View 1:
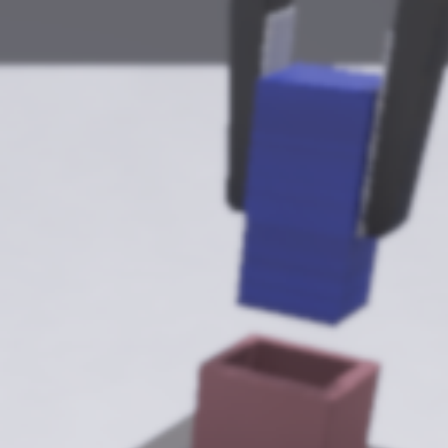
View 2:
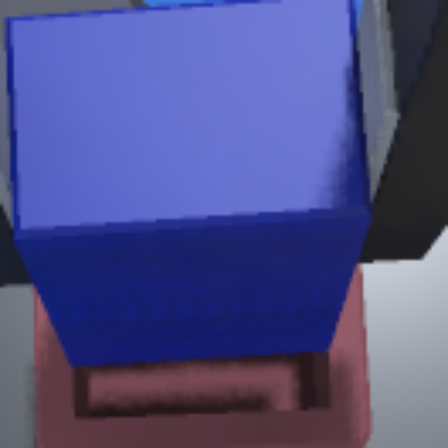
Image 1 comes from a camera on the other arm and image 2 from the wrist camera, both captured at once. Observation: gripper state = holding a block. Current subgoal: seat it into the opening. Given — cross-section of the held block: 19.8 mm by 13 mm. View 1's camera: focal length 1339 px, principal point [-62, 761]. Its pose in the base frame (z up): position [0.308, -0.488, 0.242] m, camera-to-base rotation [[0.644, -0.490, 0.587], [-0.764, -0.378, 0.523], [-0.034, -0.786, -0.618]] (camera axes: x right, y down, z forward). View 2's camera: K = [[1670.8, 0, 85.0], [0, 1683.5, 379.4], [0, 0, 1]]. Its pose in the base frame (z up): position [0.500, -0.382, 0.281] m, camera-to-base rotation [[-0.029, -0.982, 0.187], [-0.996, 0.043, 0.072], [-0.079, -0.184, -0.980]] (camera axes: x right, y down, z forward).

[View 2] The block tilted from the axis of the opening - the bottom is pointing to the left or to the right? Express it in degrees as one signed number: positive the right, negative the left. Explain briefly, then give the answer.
Bottom at [194, 277]
30 mm back along its center line: [187, 155]
If it were straight, that would be at [187, 155]
The difference has a component of 0.0 px to the right
At about 16.66 px/mm, that's 0.0 / 16.66 = 0.0 mm
Its back end leans asin(0.0 / 30) = 0° that way
=> 0
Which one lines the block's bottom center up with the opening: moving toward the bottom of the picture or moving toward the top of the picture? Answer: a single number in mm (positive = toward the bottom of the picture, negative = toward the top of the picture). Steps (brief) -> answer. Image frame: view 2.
Bottom at [194, 277], opening at [198, 328]
Gap along the axis ≈ 9.6 mm
Pushed straight in, it lands at [196, 306]
Its miss has a component of 22.1 px toward the top of the picture
Scale that way ≈ 11.81 px/mm
Offset = 22.1 / 11.81 = 1.9 mm
=> 1.9
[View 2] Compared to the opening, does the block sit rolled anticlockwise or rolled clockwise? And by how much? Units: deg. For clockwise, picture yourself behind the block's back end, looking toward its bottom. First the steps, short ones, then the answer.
Across its bottom, its midline runs from [73, 285] to [316, 269]
Matched to the opening, that would run from [73, 283] to [316, 271]
So it's rolled about 1° anticlockwise
=> 1° anticlockwise
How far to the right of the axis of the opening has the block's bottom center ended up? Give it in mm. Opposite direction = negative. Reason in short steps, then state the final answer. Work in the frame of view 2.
Bottom at [194, 277], opening at [198, 328]
Gap along the axis ≈ 9.6 mm
Pushed straight in, it lands at [196, 306]
Its miss has a component of 2.0 px to the left
Scale that way ≈ 12.04 px/mm
Offset = 2.0 / 12.04 = 0.2 mm
=> -0.2
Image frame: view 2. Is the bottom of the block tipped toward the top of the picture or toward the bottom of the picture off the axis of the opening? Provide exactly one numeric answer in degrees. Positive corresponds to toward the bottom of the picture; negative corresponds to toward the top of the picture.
0
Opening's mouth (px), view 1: [289, 362]
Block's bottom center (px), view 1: [301, 307]
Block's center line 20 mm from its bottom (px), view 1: [316, 190]
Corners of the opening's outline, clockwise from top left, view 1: [218, 362], [258, 338], [361, 363], [324, 389]
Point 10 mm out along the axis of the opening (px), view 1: [297, 308]
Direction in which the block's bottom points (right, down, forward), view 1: [0.03, 0.79, 0.62]
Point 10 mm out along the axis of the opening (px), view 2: [196, 300]
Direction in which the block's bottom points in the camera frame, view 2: [0.08, 0.18, 0.98]
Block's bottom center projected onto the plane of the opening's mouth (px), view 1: [294, 359]
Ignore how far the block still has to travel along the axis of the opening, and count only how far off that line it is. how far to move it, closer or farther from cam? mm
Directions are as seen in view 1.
closer, 1.7 mm
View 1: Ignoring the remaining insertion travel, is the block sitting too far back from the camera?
Yes.
